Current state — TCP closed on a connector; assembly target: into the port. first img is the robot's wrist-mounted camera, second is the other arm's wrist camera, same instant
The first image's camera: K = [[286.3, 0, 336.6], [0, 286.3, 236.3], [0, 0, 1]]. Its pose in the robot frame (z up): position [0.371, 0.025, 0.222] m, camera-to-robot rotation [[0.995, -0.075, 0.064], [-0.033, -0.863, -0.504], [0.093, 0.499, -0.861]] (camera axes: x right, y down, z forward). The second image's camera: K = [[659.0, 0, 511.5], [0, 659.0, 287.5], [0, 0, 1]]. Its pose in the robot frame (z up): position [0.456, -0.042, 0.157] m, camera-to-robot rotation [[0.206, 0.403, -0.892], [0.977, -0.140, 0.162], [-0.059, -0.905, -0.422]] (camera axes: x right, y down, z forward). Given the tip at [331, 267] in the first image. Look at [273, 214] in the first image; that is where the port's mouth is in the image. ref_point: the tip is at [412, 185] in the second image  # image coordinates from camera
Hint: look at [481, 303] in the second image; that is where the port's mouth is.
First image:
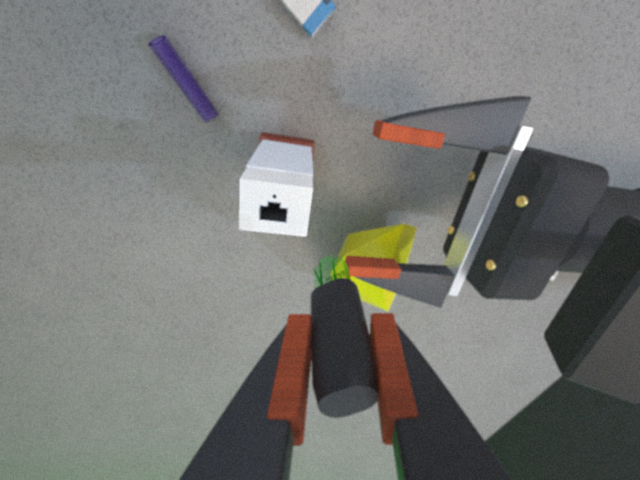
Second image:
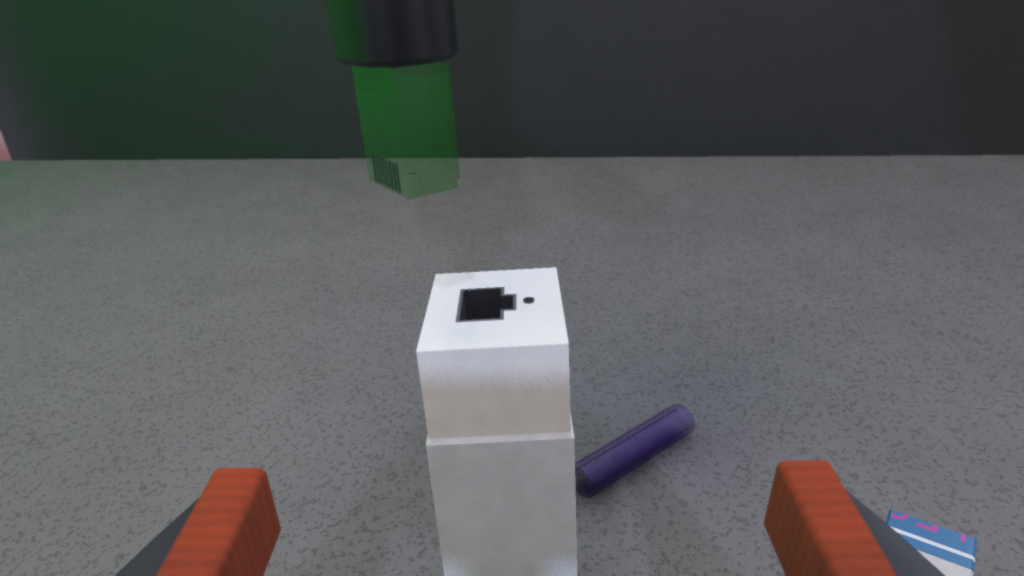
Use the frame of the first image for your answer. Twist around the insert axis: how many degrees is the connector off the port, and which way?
34°, counterclockwise
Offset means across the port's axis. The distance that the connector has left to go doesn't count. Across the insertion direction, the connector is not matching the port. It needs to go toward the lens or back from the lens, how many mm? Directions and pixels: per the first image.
Toward the lens, 7 mm.
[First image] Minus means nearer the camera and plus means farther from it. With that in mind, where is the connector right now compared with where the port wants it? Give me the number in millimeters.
+7 mm
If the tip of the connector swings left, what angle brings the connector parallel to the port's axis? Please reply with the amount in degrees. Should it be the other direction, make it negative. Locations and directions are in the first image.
0
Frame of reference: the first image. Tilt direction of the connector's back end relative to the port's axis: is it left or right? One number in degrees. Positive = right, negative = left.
0
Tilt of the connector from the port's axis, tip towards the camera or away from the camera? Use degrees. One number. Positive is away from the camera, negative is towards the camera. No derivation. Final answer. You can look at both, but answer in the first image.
0
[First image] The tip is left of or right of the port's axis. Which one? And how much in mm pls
Right, 24 mm
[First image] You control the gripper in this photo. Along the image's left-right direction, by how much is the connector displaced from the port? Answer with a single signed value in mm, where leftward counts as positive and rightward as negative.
-24 mm
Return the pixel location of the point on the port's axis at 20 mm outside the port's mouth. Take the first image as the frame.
[268, 236]
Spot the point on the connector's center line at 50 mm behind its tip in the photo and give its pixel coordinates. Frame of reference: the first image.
[347, 396]
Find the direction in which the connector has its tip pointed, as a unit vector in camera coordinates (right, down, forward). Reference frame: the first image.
[-0.09, -0.50, 0.86]
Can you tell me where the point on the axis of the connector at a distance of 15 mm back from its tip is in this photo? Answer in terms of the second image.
[396, 59]
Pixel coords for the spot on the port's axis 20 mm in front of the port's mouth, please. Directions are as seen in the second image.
[471, 195]
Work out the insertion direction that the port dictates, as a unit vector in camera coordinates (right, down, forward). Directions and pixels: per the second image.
[0.06, 0.90, 0.42]
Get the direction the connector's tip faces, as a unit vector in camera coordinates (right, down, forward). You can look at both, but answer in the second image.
[0.06, 0.90, 0.42]
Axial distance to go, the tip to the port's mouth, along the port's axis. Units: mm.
29 mm
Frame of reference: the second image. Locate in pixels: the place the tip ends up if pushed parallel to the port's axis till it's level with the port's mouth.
[437, 381]
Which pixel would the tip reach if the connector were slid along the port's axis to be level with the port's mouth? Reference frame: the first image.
[326, 230]
